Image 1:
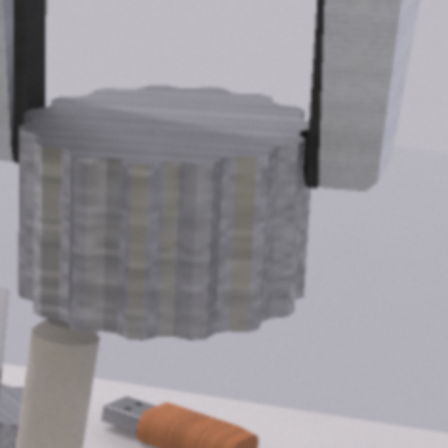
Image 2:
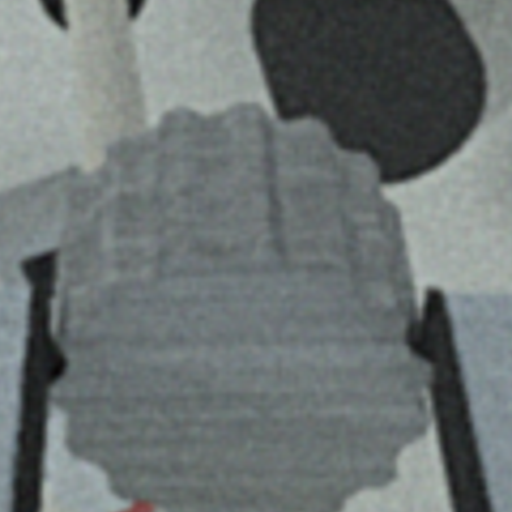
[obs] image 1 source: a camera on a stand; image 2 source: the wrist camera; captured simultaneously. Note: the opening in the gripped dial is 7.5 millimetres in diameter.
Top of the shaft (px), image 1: (67, 321)
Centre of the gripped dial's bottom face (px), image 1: (159, 289)
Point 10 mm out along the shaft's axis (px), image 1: (80, 229)
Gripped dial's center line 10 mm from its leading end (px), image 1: (162, 197)
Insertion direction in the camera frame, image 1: [-0.09, 0.92, 0.39]
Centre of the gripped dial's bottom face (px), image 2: (229, 240)
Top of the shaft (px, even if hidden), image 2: (132, 257)
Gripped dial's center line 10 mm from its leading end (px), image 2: (234, 323)
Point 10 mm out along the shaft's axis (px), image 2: (143, 330)
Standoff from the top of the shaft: 4.2 mm
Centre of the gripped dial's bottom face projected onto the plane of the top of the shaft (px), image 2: (222, 212)
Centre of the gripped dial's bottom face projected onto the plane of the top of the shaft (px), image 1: (153, 327)
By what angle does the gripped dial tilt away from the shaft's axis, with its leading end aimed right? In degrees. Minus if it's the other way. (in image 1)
7
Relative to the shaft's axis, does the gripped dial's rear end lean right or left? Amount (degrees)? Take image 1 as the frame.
7 degrees left
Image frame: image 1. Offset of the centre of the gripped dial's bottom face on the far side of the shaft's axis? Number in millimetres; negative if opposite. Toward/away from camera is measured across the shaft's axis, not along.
2.3
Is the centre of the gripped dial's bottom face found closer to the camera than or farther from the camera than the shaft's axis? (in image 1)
Farther
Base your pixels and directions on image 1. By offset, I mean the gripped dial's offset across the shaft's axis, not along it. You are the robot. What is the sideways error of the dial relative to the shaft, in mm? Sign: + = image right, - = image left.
+9.0 mm
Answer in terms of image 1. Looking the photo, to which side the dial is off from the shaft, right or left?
Right
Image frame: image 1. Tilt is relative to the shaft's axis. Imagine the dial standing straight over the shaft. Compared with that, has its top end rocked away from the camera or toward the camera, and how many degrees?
Toward the camera, 4 degrees.
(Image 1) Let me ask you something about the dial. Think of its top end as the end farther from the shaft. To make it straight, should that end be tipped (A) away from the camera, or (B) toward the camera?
A
